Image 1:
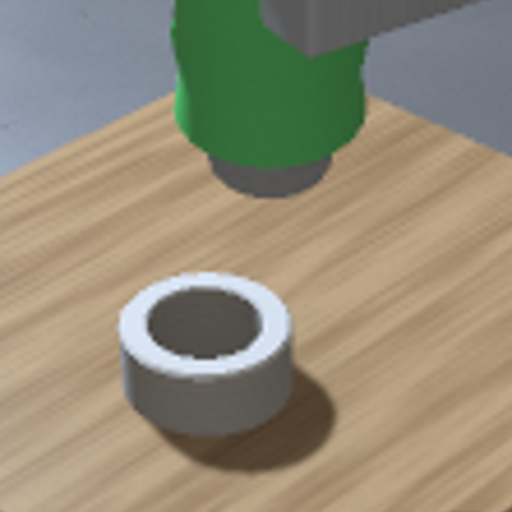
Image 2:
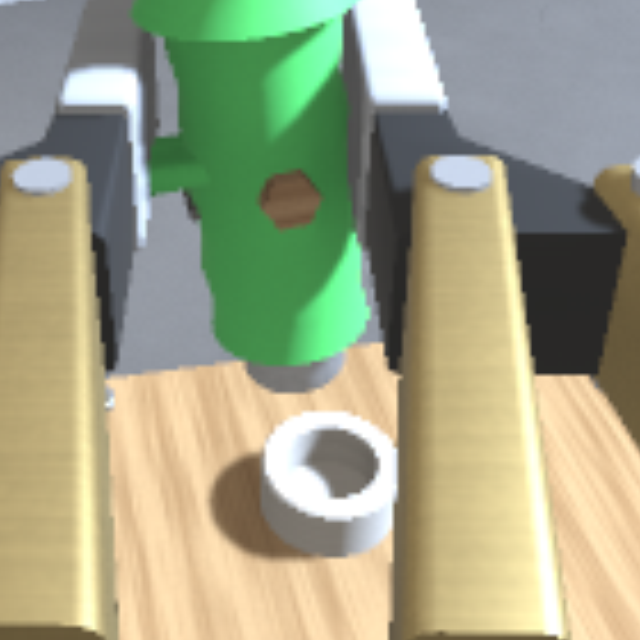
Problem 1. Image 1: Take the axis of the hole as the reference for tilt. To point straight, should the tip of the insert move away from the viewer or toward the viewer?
toward

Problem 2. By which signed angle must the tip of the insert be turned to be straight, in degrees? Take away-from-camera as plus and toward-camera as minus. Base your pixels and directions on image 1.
-9°

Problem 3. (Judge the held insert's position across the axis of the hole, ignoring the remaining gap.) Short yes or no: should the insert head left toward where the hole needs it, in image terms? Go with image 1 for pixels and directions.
Yes

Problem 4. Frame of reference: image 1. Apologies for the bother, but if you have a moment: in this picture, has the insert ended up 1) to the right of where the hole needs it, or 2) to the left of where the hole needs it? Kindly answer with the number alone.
1

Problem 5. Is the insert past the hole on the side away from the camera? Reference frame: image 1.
No
